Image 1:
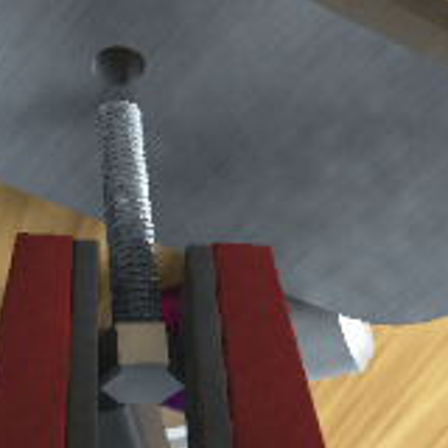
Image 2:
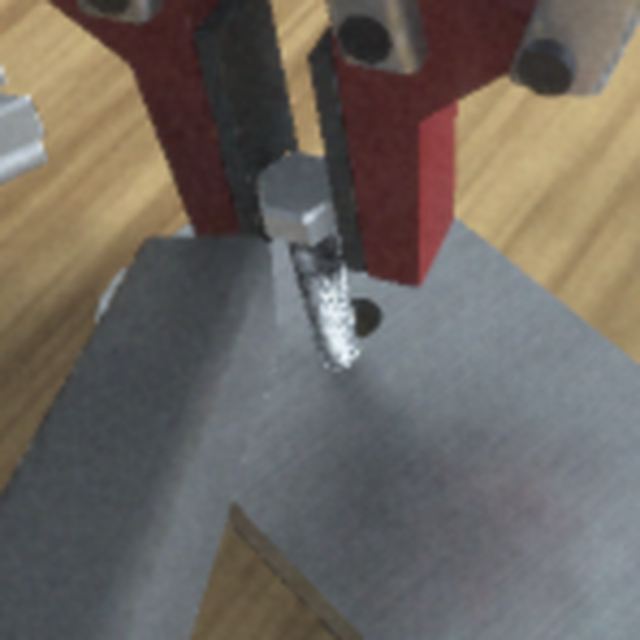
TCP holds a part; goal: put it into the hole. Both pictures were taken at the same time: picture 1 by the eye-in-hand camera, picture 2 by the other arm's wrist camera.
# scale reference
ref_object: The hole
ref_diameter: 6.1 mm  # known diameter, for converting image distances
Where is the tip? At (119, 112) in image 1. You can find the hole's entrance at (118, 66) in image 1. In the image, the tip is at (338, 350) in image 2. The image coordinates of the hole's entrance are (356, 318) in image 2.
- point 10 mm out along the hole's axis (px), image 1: (120, 132)
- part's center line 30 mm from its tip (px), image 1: (140, 369)
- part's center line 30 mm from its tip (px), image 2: (300, 193)
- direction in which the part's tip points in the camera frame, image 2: [0.01, 0.54, 0.84]
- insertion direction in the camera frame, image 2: [0.02, 0.63, 0.78]
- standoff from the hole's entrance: 0.0015 m
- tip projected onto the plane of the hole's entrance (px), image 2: (340, 358)
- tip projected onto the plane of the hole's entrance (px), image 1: (119, 103)

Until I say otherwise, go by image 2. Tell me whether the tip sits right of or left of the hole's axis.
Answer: left

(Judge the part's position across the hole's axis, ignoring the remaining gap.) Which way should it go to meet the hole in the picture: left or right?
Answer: Right

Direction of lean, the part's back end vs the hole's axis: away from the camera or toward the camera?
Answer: toward

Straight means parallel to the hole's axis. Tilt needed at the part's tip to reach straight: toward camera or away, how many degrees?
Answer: Toward, 6°

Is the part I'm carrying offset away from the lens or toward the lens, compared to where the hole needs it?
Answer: It's offset toward the lens.

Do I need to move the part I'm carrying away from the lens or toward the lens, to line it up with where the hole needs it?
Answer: I need to move it away from the lens.

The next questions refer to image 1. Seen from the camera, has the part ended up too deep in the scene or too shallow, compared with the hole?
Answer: Too deep
